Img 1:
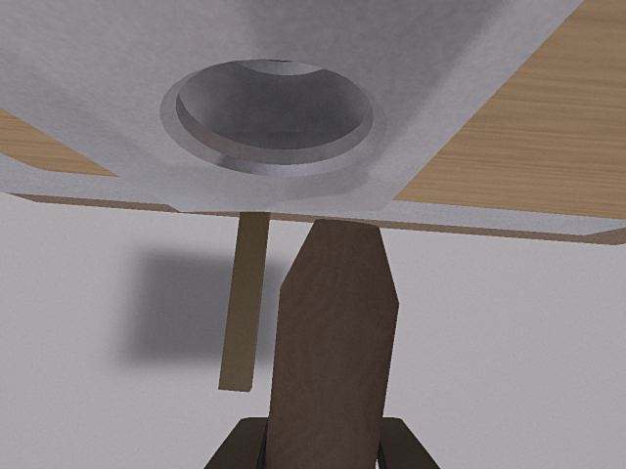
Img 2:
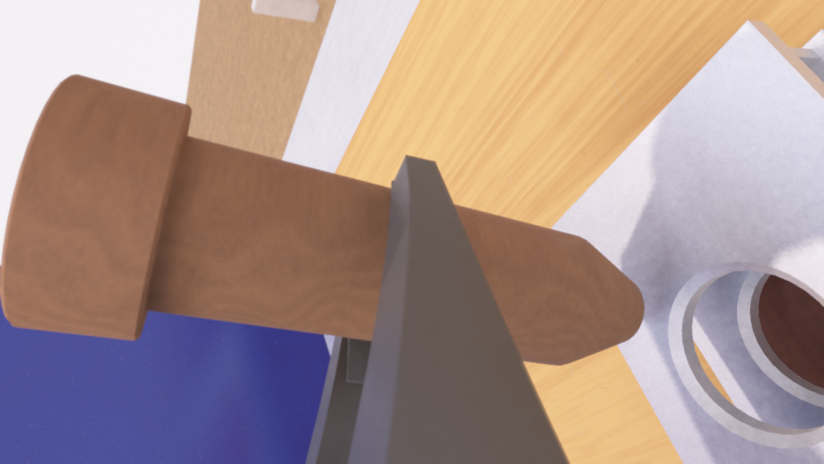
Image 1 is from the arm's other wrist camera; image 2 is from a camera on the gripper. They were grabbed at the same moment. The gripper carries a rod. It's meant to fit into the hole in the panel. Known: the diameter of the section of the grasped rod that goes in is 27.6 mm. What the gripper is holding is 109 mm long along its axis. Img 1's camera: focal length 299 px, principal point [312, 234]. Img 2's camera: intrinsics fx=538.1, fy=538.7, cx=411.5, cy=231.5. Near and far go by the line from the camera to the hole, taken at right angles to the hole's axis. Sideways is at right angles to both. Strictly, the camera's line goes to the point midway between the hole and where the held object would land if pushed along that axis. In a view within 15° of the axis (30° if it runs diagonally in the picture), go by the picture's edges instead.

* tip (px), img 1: [346, 223]
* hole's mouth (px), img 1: [278, 138]
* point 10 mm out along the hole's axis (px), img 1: [277, 194]
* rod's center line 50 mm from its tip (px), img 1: [323, 420]
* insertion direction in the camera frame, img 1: [-0.01, -0.99, 0.17]
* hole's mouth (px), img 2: [750, 353]
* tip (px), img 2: [618, 310]
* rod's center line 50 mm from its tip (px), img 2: [417, 270]
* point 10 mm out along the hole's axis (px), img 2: [719, 364]
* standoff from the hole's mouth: 11 mm
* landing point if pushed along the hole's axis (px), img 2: [651, 301]
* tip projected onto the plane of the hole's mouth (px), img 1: [345, 177]
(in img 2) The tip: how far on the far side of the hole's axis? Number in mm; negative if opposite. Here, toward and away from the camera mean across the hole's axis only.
+17
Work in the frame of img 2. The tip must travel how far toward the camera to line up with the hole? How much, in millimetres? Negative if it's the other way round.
+17
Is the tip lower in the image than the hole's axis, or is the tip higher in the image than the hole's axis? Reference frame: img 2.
higher
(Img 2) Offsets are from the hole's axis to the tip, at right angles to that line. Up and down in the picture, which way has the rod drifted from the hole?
Up
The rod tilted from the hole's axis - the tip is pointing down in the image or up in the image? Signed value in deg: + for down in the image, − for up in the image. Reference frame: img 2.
+19
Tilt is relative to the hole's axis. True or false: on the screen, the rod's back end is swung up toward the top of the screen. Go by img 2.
True
